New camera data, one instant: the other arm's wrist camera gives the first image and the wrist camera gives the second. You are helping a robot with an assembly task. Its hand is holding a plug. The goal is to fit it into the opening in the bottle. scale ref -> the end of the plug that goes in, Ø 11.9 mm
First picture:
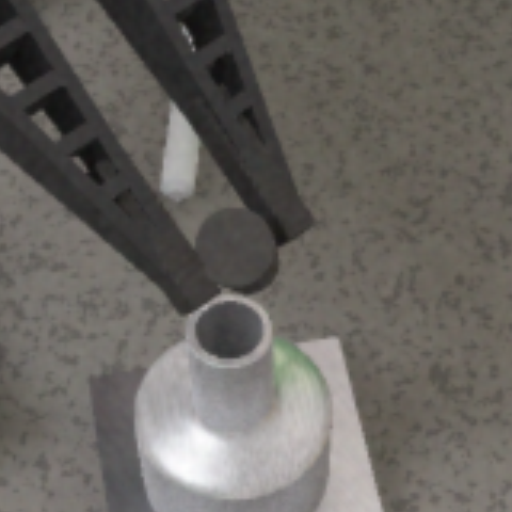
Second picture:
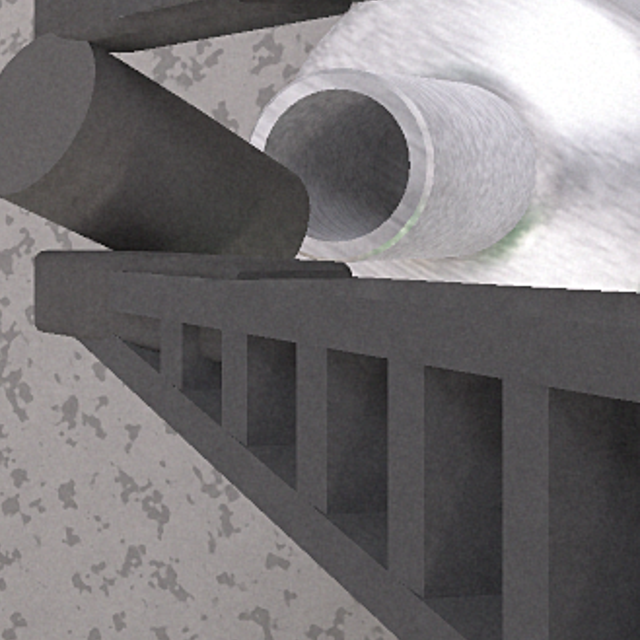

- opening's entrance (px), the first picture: (229, 329)
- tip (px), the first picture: (248, 263)
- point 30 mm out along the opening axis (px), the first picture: (224, 228)
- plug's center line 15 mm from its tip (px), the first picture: (239, 252)
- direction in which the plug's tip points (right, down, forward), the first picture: [0.03, 0.03, 1.00]
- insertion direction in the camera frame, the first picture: [-0.04, 0.51, 0.86]
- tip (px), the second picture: (251, 232)
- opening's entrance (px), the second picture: (333, 165)
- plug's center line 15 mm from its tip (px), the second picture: (105, 152)
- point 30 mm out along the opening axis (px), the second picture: (142, 158)
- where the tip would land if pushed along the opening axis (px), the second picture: (339, 230)
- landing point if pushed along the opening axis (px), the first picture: (249, 311)

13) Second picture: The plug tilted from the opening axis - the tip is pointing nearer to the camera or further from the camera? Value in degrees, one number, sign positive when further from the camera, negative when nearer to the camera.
-20

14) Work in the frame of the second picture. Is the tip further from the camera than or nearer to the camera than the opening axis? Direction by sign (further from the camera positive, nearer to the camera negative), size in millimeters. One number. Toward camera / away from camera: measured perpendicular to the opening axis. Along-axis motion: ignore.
-0.5

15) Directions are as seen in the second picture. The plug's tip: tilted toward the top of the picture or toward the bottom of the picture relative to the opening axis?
down

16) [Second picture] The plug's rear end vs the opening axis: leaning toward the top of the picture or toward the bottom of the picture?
up
